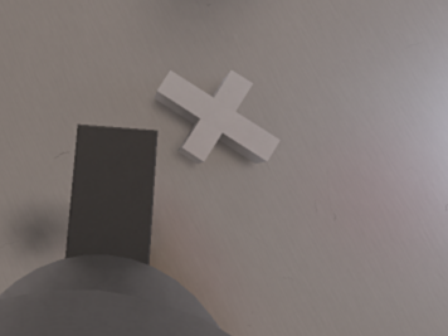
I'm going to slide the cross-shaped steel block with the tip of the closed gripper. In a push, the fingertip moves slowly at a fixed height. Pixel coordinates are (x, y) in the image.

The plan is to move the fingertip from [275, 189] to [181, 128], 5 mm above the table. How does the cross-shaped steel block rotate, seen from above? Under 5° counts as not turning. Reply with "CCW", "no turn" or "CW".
CW
